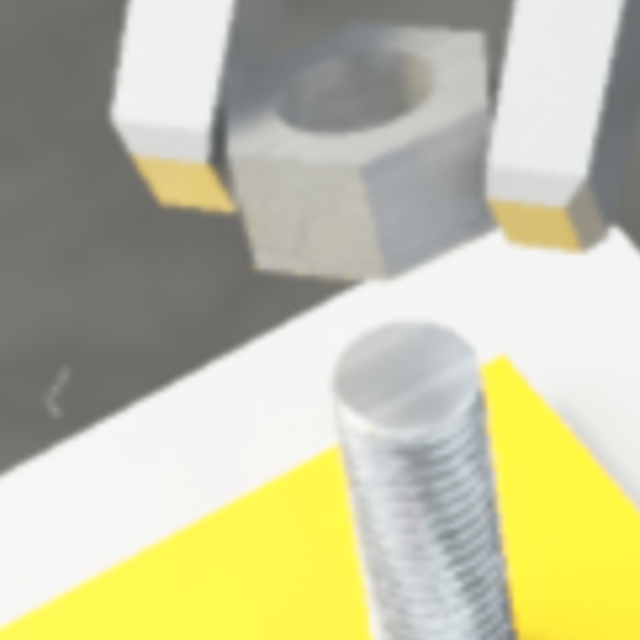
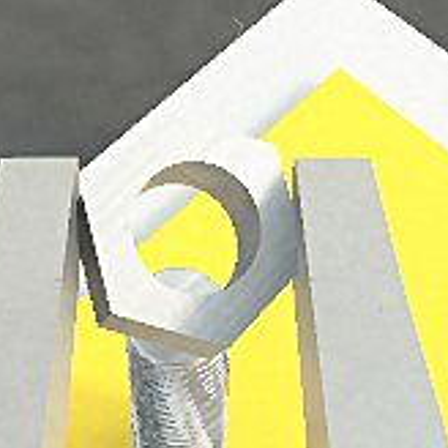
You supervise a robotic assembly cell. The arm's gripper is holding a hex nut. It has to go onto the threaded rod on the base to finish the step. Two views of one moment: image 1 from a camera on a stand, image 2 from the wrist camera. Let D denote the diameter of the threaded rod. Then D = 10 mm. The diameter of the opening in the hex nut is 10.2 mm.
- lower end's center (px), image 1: [385, 211]
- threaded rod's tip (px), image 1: [405, 374]
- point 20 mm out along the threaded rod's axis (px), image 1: [373, 169]
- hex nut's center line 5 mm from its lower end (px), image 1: [368, 141]
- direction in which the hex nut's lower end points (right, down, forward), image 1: [0.15, 0.80, 0.58]
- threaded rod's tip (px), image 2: [177, 314]
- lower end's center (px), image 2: [176, 245]
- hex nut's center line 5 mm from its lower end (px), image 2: [188, 234]
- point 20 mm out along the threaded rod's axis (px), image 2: [176, 203]
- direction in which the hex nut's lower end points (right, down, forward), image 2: [-0.19, 0.41, 0.89]
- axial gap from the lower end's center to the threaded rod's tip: 15 mm
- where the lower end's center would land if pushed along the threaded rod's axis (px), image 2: [177, 325]
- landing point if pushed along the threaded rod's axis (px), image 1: [409, 362]

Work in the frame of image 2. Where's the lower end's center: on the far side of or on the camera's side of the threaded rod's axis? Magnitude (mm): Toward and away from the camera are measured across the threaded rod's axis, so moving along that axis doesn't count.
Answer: 1 mm to the camera's side

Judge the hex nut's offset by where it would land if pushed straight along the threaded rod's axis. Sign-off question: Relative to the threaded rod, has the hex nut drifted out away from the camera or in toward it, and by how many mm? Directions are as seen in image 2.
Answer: In toward the camera, 1 mm

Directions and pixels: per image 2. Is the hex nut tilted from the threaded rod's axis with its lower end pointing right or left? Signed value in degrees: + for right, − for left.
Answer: -11

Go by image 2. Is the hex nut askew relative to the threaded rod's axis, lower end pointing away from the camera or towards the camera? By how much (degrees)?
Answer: 18° away

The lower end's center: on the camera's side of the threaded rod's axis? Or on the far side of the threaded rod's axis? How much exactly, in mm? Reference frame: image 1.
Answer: 1 mm to the far side

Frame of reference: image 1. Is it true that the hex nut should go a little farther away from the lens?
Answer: No
